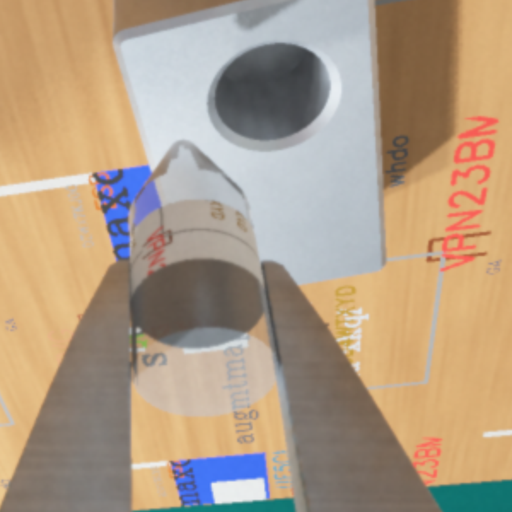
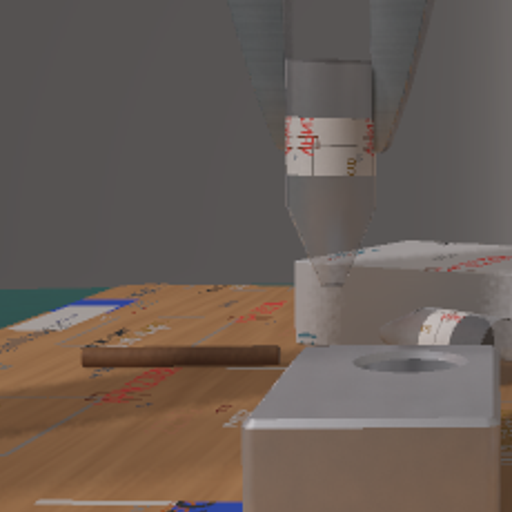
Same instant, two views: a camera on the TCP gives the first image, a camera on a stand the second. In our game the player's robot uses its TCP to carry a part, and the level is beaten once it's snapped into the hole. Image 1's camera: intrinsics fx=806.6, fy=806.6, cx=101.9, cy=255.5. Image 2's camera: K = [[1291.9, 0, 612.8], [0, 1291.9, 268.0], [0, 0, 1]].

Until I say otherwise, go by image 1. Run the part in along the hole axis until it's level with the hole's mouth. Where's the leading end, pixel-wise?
(178, 98)
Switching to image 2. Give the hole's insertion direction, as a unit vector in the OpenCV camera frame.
[-0.01, 0.99, 0.12]
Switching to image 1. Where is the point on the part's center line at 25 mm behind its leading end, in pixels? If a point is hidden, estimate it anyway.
(190, 226)
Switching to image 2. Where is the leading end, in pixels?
(332, 285)
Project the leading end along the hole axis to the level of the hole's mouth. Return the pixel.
(332, 357)
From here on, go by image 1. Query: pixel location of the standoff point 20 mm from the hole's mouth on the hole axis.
(285, 150)
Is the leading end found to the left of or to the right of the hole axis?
left
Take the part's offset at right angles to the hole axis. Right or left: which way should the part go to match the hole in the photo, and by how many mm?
Right, 22.1 mm
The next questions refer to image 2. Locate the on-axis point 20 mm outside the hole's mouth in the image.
(410, 289)
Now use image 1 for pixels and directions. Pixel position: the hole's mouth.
(273, 98)
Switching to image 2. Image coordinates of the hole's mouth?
(410, 361)
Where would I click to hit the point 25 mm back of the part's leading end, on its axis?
(331, 195)
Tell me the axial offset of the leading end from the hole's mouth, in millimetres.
20.4
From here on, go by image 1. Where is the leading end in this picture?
(182, 150)
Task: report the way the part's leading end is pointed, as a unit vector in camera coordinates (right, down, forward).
[0.01, -0.70, 0.71]
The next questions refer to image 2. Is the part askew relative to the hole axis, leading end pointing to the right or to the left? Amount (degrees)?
0°
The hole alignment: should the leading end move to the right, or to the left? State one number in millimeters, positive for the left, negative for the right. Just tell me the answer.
-21.3
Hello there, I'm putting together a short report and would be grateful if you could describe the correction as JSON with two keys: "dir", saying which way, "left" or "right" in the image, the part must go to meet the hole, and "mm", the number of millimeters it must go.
{"dir": "right", "mm": 21.3}
